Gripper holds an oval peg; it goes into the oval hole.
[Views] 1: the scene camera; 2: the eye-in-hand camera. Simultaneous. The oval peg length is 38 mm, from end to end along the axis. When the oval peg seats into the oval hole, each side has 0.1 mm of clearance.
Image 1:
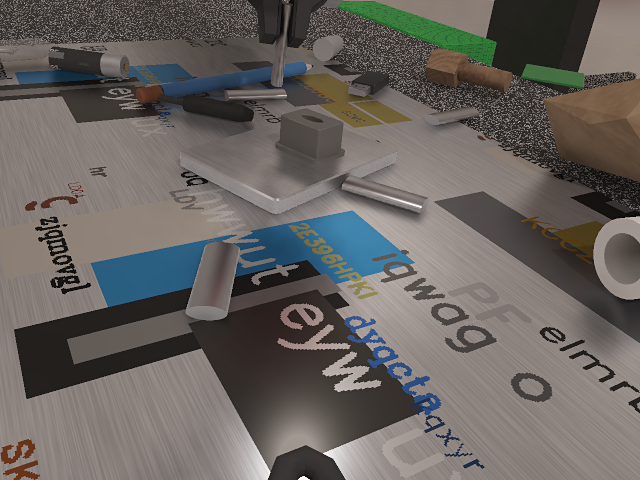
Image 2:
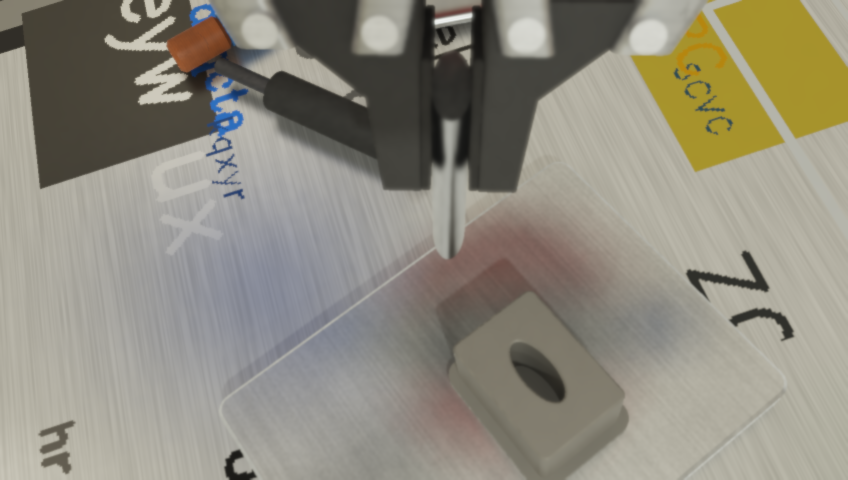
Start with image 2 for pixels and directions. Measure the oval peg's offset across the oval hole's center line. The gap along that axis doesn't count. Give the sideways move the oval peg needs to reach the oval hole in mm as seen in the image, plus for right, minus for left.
+12.6 mm

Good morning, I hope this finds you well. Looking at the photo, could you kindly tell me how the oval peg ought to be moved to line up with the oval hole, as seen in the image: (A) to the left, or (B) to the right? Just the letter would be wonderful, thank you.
B

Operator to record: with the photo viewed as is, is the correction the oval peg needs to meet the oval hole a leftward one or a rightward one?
Rightward

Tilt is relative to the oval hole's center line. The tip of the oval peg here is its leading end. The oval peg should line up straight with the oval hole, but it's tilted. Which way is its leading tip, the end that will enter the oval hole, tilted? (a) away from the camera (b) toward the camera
b

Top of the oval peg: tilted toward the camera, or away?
Away

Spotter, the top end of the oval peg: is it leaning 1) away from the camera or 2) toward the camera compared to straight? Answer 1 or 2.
1

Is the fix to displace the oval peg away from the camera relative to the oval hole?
No

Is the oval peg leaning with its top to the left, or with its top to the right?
Top to the right

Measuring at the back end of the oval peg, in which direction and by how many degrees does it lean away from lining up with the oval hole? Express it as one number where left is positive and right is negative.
-6°

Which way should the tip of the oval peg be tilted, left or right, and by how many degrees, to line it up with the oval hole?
Right, 6 degrees

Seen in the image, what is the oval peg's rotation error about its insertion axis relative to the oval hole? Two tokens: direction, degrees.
clockwise 38

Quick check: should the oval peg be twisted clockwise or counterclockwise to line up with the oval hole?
counterclockwise

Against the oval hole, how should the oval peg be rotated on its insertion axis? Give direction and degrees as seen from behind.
Anticlockwise 38°
